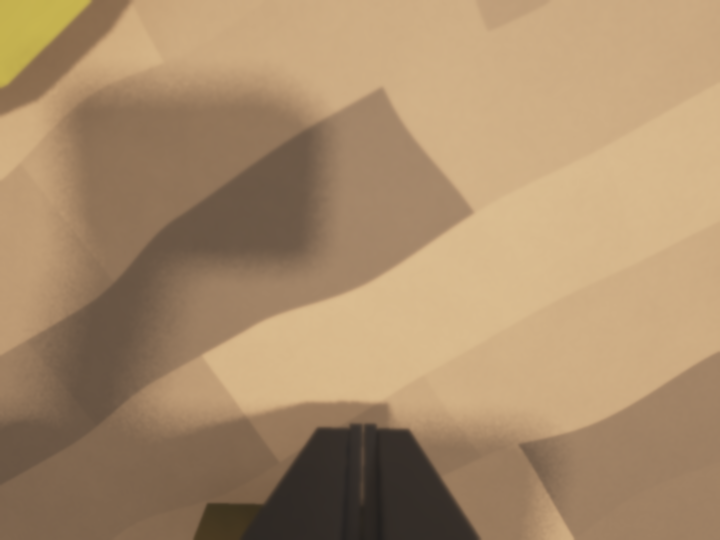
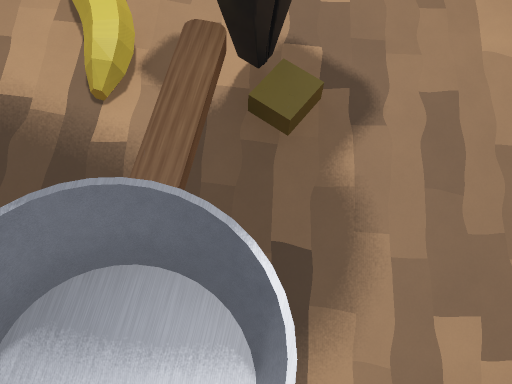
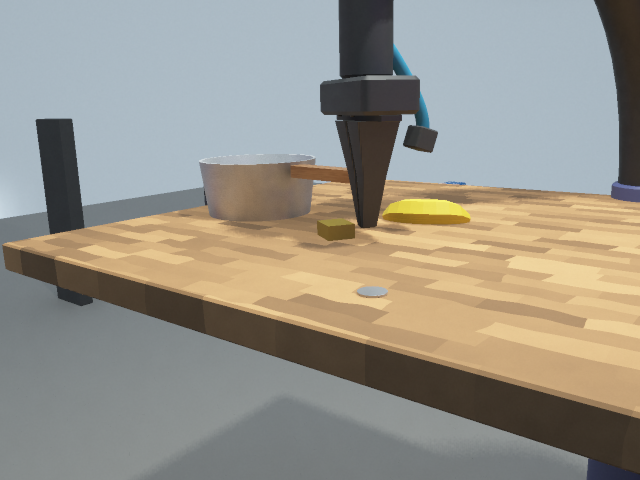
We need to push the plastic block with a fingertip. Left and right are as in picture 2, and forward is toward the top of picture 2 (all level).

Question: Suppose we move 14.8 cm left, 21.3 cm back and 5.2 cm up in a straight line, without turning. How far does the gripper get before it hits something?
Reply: About 1.5 cm
